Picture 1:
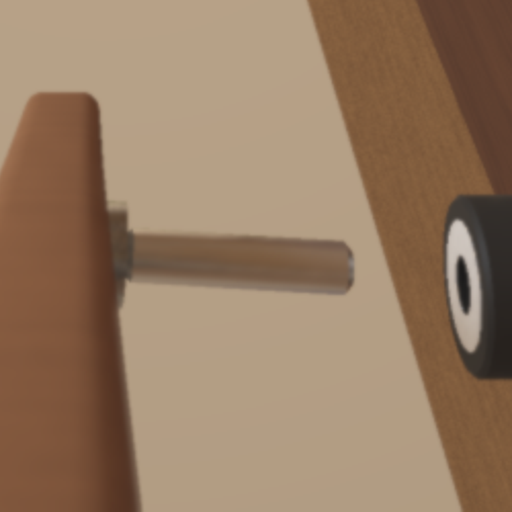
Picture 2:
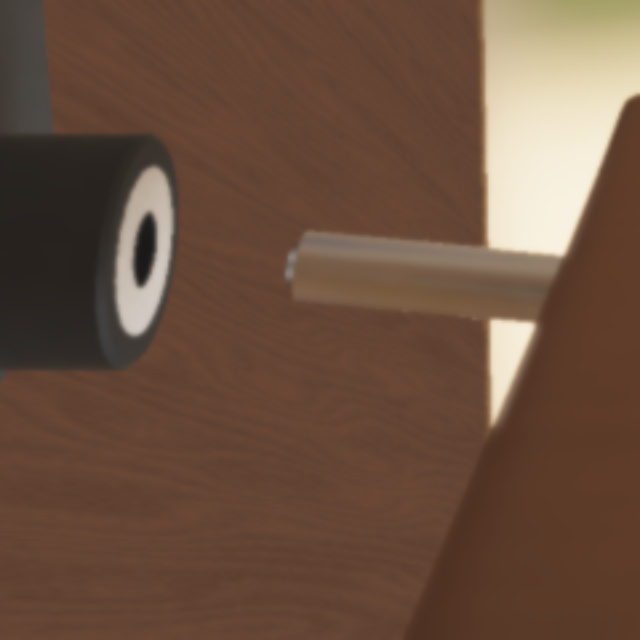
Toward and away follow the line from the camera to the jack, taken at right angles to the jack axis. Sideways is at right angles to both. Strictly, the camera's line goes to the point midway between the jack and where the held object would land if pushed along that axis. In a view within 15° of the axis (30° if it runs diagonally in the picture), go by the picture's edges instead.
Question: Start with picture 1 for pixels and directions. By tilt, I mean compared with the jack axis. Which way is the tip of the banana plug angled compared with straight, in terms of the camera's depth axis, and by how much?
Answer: Away from the camera, 3.9°

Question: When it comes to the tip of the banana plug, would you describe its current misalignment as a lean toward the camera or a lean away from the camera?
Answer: Away

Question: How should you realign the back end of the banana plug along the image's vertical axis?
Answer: Tilt it down

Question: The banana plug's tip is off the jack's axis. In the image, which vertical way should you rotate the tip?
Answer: Up

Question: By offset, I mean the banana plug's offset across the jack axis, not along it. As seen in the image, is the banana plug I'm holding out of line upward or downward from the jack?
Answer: upward

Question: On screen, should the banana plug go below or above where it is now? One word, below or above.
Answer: below

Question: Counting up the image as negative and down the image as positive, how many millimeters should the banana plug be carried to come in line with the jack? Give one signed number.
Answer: +1.2 mm
